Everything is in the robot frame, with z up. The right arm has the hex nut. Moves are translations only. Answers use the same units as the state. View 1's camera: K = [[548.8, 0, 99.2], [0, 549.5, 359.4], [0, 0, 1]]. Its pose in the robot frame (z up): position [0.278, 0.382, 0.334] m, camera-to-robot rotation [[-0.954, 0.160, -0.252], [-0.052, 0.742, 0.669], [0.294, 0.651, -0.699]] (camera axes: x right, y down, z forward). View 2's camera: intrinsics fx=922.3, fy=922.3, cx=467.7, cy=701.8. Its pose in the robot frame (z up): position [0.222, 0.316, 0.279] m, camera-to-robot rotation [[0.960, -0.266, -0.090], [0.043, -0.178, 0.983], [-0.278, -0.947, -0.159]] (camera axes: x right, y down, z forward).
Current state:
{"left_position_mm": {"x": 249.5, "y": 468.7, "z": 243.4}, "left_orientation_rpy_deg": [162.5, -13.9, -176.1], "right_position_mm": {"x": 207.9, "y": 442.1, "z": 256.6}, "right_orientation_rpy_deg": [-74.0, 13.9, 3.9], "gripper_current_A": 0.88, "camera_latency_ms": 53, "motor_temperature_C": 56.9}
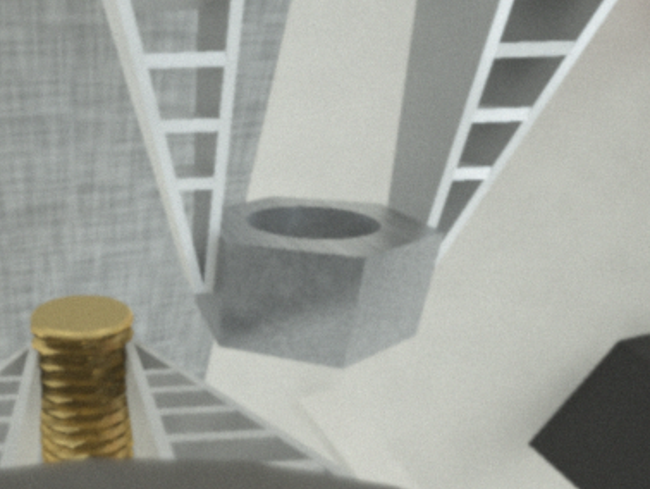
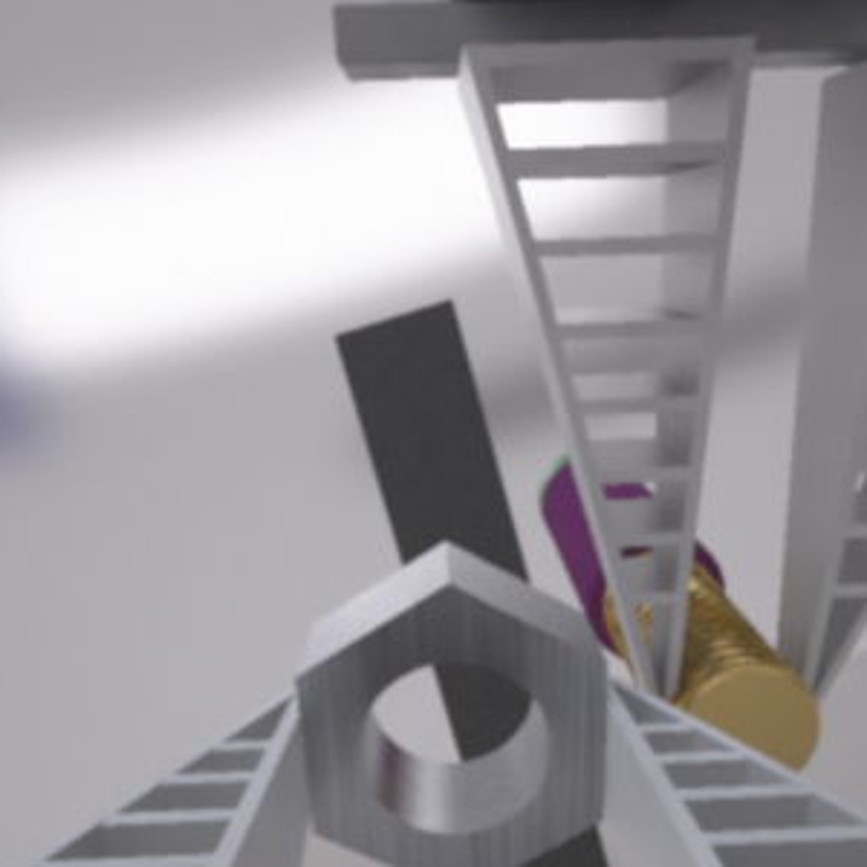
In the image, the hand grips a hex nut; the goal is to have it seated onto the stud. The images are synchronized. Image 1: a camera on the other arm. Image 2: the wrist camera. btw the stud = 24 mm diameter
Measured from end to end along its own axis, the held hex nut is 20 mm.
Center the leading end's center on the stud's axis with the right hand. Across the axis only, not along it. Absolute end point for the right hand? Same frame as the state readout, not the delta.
{"x": 248.9, "y": 447.8, "z": 236.0}
